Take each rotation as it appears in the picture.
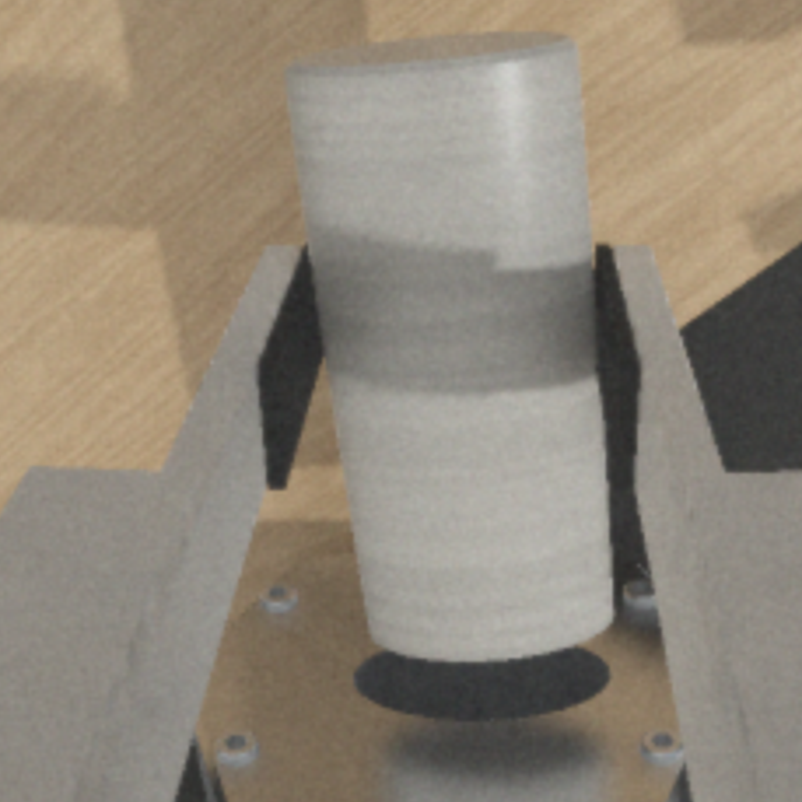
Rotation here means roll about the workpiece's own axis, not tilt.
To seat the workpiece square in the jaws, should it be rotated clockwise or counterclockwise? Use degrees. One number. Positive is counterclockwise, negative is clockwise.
0
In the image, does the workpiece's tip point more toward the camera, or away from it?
away
